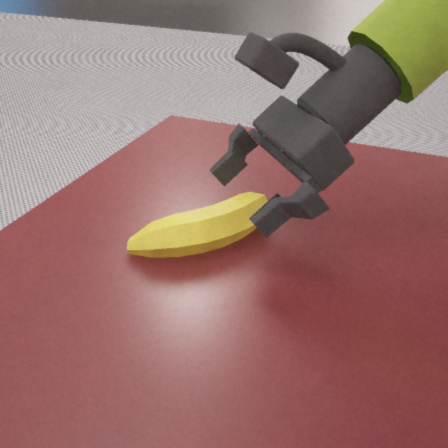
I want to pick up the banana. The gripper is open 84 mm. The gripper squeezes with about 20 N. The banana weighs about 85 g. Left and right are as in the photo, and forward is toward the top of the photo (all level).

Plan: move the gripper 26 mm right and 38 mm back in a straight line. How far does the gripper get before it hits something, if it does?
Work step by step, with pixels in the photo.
Path of the gripper's tip: (235, 201) to (269, 224)
Height above the table: 32 mm to 32 mm
After 23 mm, a finger hits the banana at (239, 196).
Answer: About 23 mm
